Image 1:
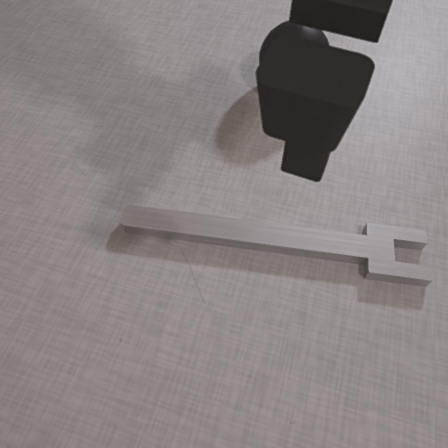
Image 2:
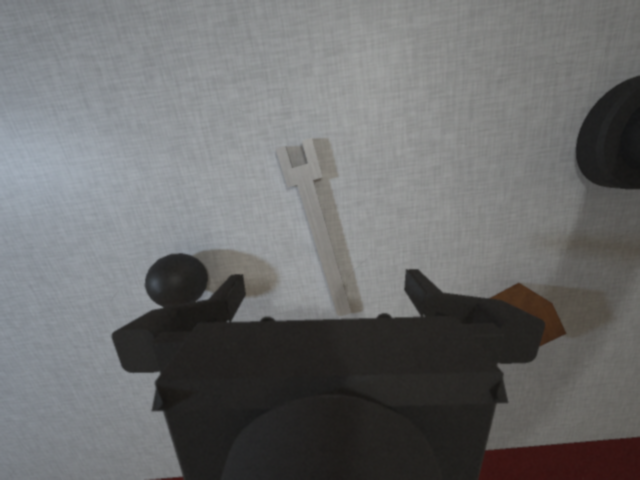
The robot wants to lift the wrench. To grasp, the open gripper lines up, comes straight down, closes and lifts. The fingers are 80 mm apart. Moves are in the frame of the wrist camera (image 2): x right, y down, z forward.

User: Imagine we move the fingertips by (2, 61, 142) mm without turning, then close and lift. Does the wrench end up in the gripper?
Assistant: No

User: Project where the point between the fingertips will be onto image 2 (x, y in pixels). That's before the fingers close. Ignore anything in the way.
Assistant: (323, 317)

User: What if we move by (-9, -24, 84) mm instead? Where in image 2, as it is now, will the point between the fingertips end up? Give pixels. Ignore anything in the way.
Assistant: (311, 236)

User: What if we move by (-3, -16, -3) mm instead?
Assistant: (317, 250)

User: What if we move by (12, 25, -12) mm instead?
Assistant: (351, 340)

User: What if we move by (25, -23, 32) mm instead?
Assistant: (363, 236)

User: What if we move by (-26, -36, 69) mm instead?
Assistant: (288, 220)

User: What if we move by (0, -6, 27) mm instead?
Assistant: (323, 265)

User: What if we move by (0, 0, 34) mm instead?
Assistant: (323, 273)

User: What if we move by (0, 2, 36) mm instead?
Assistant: (323, 276)
